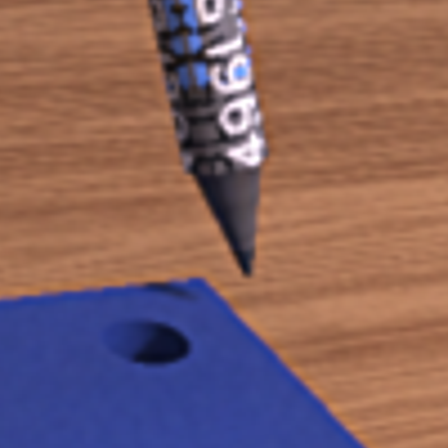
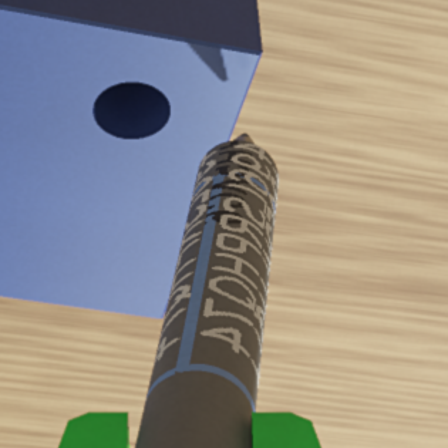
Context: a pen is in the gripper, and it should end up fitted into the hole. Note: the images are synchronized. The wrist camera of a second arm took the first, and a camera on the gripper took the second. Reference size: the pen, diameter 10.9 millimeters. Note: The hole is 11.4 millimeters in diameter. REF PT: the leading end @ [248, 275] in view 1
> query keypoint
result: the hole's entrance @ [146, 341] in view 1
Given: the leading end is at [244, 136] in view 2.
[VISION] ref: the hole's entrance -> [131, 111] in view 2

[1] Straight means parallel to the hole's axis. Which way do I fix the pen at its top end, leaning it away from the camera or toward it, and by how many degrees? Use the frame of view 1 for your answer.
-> Toward the camera, 10°
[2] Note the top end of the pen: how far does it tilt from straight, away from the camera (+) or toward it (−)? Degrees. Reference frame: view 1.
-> 10°
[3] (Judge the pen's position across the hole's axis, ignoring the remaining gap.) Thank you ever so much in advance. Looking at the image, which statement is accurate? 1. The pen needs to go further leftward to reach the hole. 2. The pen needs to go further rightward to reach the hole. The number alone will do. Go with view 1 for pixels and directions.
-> 1
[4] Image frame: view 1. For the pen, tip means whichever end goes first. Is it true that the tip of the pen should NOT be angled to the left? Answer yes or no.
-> no
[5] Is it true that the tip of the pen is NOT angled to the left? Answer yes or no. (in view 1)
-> yes
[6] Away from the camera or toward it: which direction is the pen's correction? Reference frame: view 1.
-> Toward the camera.
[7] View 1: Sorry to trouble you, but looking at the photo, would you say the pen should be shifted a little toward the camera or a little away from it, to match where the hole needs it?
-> toward
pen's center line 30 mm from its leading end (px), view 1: [202, 47]
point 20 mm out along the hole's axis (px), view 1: [167, 197]
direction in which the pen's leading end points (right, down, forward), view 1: [0.22, 0.93, 0.30]
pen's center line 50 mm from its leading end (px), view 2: [218, 300]
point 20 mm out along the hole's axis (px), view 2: [132, 210]
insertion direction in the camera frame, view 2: [-0.04, -0.69, 0.72]
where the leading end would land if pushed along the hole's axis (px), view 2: [242, 109]
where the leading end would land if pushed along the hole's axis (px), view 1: [241, 314]
